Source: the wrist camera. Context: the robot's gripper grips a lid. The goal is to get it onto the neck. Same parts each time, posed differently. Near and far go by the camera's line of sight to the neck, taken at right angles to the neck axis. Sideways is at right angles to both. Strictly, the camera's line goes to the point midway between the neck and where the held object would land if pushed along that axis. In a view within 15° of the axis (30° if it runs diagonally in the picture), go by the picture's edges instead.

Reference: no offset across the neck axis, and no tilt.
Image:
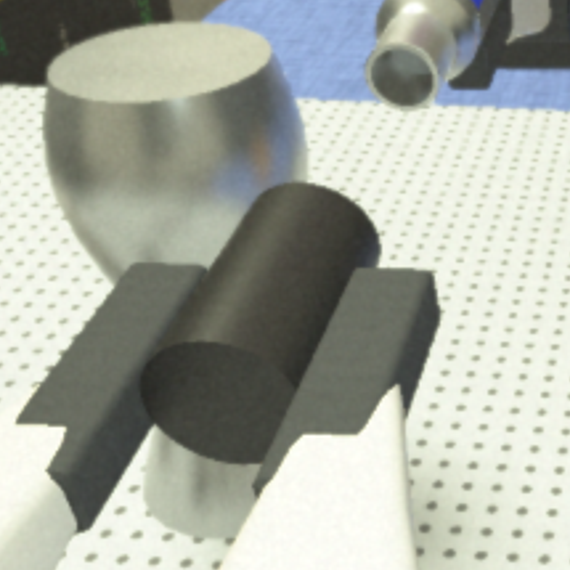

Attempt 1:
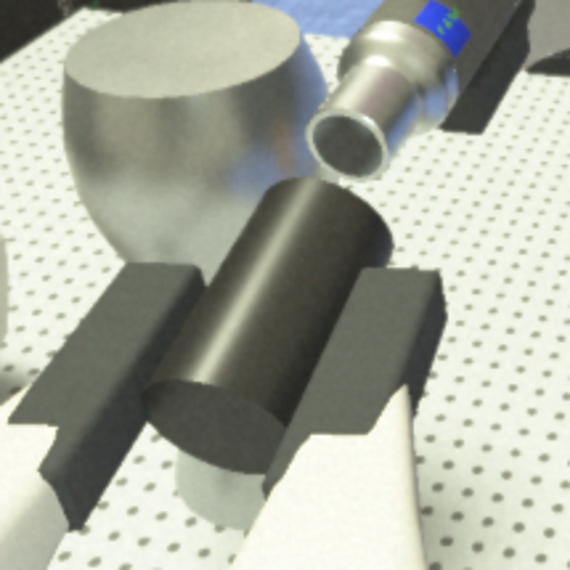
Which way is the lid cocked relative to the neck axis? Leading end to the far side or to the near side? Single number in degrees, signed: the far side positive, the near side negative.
-6

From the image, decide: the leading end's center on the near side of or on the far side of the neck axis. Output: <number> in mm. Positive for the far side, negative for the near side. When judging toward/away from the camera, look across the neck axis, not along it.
-2.9

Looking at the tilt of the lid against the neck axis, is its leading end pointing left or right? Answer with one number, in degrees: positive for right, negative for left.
-5

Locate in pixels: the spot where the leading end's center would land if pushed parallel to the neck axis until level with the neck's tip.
(382, 150)

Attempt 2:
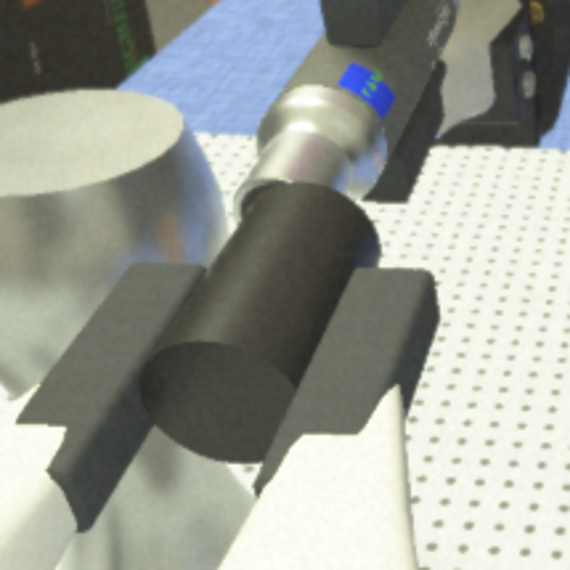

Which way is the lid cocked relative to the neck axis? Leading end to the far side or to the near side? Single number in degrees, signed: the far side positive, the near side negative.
0

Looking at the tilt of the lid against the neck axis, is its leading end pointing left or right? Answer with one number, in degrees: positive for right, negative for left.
0

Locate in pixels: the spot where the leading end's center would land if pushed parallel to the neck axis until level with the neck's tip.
(322, 224)

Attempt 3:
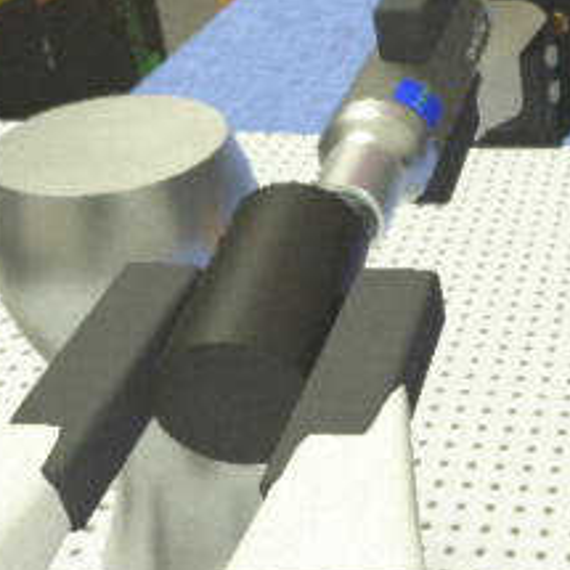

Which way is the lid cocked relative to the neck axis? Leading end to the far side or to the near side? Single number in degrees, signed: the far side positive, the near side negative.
3

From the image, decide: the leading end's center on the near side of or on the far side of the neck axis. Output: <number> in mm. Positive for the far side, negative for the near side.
-7.1

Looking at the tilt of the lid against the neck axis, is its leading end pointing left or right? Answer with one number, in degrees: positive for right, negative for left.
-4

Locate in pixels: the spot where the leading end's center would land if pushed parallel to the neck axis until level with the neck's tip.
(338, 169)

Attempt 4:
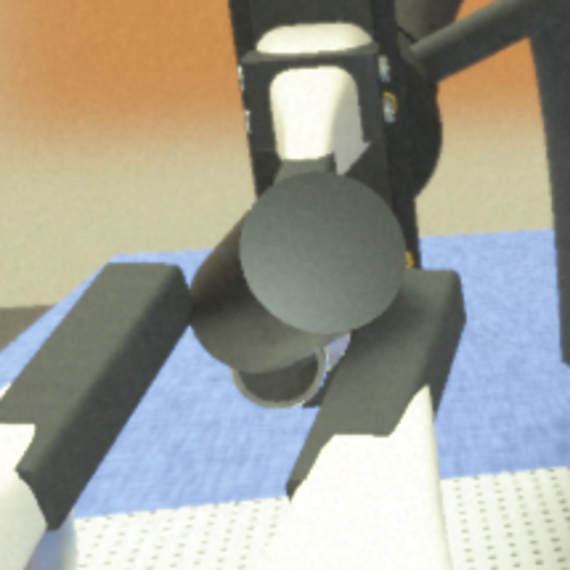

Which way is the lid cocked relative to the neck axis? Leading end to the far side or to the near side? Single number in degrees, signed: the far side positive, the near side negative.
33

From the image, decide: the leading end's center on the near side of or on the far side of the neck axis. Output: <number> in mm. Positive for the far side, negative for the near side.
-8.6

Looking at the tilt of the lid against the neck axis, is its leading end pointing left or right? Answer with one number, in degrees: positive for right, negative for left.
-10

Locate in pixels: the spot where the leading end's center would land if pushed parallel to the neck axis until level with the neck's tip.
(263, 293)

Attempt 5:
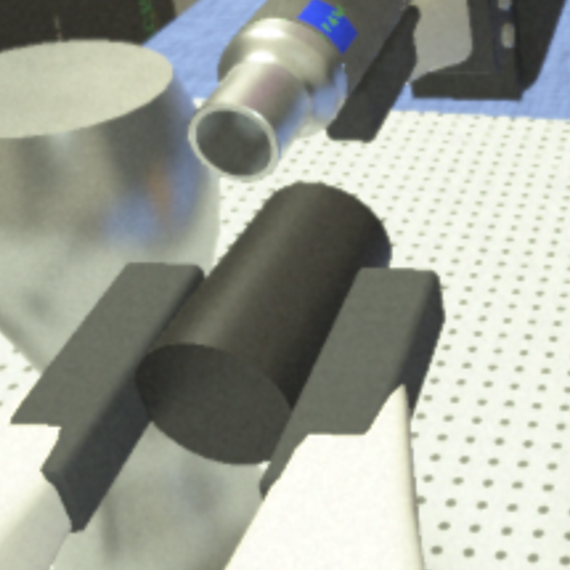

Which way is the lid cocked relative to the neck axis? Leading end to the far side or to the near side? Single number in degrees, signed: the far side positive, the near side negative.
-2

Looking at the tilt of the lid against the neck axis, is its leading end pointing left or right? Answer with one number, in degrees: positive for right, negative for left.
3

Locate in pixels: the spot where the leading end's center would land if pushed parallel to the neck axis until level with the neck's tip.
(352, 192)

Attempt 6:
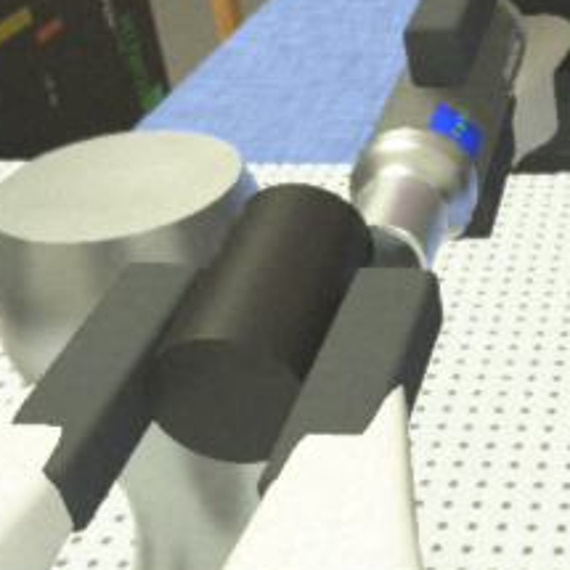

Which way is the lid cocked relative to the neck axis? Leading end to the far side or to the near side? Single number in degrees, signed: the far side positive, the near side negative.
1

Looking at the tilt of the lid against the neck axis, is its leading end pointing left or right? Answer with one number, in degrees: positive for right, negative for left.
-2

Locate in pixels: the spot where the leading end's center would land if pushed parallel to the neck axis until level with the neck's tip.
(307, 237)

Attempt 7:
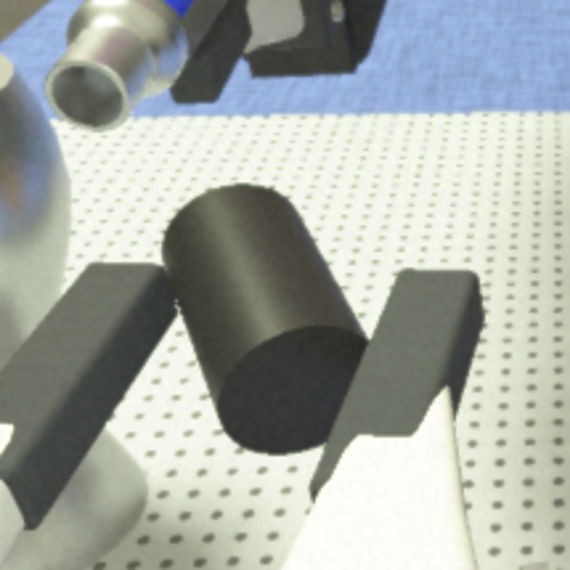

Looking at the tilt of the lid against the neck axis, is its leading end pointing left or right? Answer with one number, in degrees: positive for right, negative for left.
-22

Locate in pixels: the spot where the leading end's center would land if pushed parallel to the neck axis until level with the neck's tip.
(291, 109)
